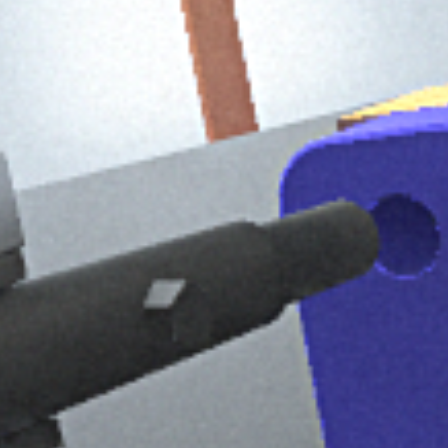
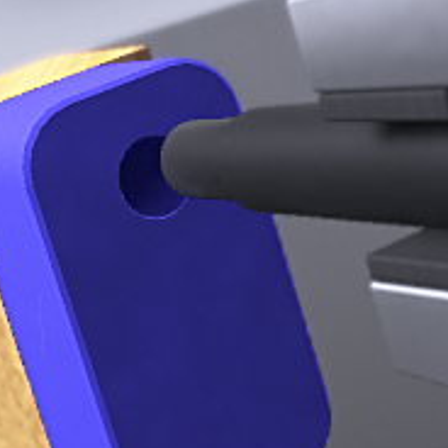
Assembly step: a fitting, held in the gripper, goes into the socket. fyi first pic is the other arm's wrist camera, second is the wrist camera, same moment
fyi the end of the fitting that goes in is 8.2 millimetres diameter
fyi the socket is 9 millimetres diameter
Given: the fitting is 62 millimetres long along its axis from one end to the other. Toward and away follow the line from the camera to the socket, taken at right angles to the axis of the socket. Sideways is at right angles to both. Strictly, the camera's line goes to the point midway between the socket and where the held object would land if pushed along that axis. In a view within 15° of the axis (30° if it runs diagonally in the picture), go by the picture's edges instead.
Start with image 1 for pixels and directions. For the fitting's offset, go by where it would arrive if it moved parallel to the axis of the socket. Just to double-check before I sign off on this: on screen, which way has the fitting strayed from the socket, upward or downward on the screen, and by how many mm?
Upward, 2.4 mm
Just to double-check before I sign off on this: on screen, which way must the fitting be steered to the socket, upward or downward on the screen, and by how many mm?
Downward, 2.4 mm
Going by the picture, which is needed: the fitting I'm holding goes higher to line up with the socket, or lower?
lower
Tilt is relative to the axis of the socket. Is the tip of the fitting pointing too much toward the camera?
Yes
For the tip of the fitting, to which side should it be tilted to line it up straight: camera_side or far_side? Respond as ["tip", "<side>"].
["tip", "far_side"]
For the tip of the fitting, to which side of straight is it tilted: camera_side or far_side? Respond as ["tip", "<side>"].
["tip", "camera_side"]
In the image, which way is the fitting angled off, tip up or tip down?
Tip down
